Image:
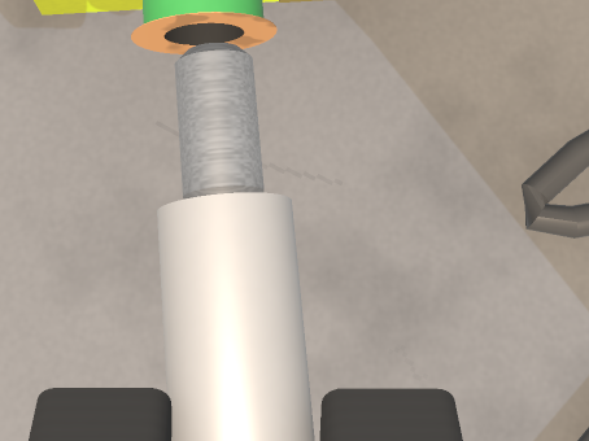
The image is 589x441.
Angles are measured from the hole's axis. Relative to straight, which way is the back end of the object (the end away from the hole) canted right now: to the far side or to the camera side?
Camera side

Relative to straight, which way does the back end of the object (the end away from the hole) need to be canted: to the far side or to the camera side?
Far side

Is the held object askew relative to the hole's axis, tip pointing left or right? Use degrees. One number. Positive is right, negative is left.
-1

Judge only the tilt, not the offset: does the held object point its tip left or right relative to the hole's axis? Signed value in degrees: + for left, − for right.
1

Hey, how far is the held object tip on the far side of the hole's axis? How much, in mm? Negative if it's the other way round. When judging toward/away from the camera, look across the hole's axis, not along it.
-0.2

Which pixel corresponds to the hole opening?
(204, 34)

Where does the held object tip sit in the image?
(212, 51)

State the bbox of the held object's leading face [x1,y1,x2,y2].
[185, 42, 239, 59]

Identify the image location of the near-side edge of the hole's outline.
(203, 22)

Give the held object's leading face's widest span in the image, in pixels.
54

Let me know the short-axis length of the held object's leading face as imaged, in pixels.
17

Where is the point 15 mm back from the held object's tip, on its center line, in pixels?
(229, 267)

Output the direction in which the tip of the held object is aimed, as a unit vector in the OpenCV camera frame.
[-0.09, -0.93, 0.34]

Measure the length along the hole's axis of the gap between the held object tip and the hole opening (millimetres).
1.4

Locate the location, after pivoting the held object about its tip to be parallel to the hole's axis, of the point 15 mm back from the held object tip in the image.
(224, 268)

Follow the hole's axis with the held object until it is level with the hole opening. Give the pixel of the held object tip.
(211, 33)

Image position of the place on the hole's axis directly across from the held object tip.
(205, 52)
